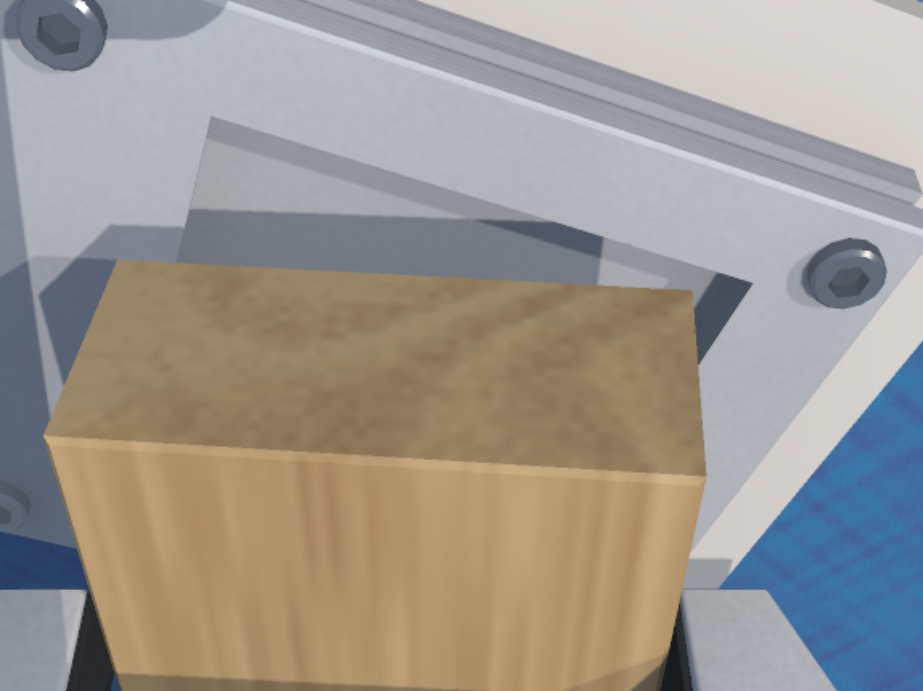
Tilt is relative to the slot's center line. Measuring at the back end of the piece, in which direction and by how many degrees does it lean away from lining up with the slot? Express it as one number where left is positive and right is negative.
+3°
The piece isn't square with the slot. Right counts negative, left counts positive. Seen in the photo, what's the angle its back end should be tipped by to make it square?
-3°
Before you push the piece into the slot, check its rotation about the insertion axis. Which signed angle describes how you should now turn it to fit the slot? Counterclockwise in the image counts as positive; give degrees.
-19°
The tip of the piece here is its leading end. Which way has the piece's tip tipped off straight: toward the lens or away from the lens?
Away from the lens, by 2°.
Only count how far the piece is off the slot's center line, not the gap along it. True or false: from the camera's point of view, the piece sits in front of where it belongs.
True
